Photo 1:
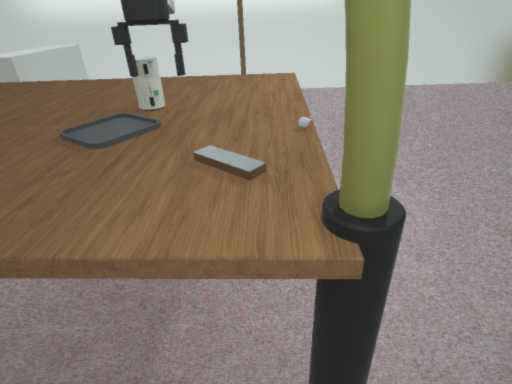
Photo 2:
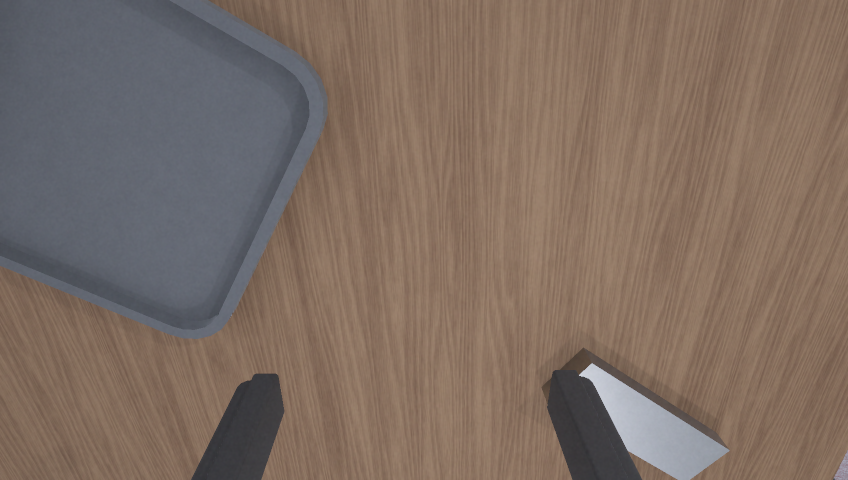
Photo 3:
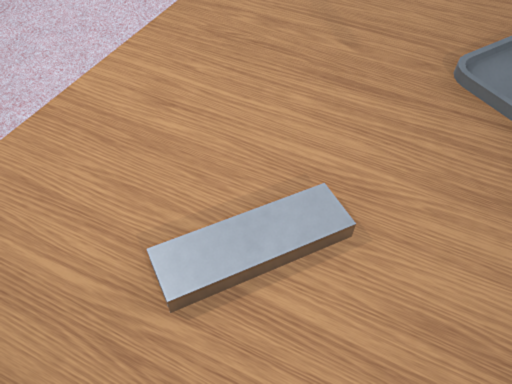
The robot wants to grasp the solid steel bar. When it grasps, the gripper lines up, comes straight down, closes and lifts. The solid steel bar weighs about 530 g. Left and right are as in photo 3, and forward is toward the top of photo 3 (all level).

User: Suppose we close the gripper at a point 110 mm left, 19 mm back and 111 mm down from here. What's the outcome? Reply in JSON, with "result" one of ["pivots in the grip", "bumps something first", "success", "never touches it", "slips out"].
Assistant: {"result": "bumps something first"}
